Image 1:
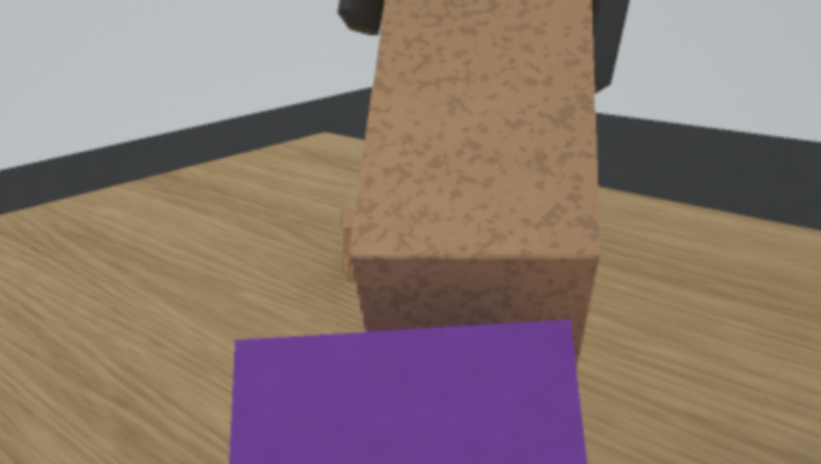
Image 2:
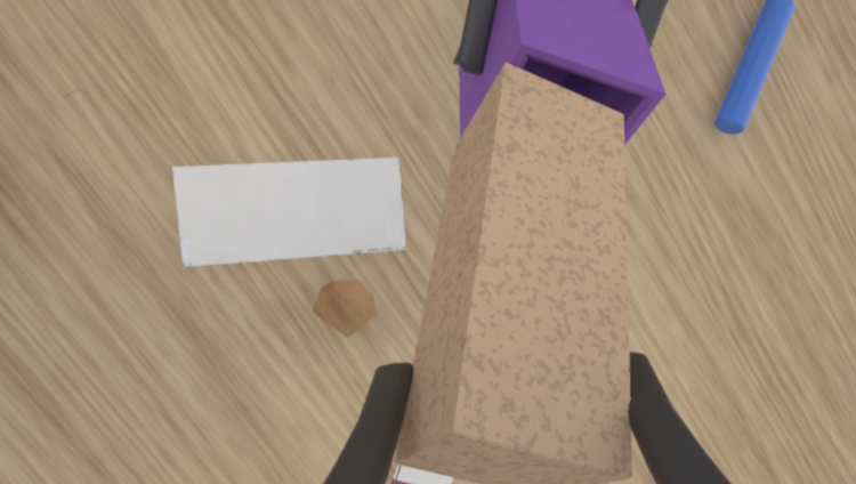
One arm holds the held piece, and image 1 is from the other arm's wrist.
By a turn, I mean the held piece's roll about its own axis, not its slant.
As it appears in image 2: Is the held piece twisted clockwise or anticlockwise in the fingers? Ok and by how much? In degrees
Clockwise, 28°
